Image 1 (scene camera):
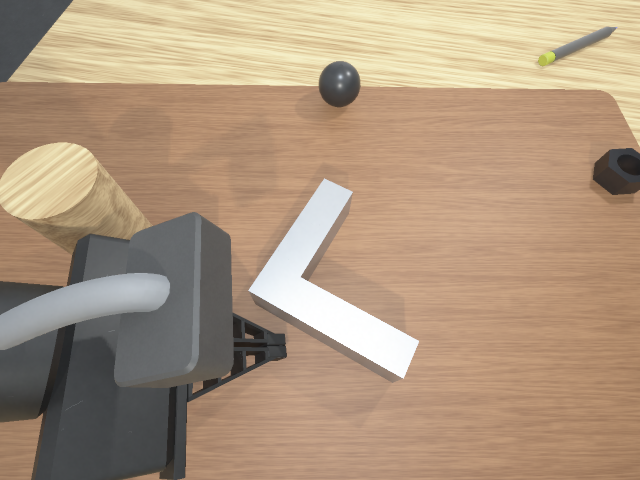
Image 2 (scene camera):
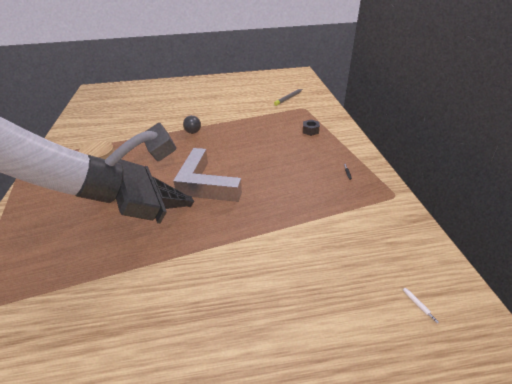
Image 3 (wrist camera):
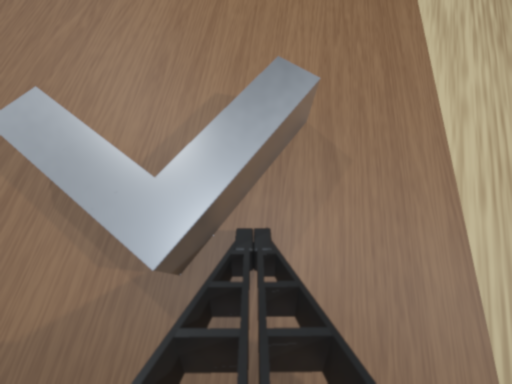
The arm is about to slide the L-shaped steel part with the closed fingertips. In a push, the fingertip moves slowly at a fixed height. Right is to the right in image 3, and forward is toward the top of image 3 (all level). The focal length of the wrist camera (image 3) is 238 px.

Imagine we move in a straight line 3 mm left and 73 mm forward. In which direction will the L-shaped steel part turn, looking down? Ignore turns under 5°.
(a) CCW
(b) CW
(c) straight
a
